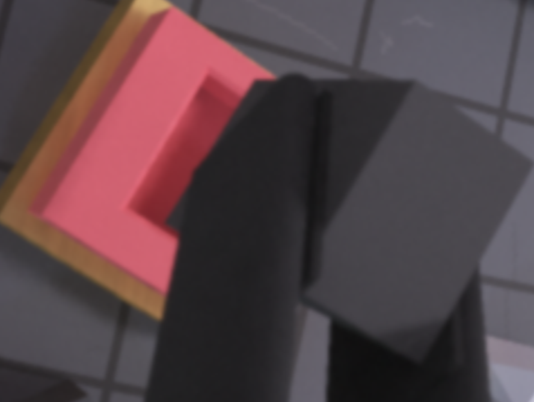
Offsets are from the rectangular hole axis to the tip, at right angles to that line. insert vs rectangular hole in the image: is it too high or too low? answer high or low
low
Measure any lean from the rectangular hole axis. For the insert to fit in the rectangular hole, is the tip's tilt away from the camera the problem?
Yes
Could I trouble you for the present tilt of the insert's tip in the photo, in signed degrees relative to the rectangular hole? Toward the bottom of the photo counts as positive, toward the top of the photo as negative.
-3.6°
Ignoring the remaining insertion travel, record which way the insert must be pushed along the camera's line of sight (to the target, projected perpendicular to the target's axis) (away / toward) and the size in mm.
Away, 0.9 mm
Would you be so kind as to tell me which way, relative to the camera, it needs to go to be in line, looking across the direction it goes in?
Away from the camera
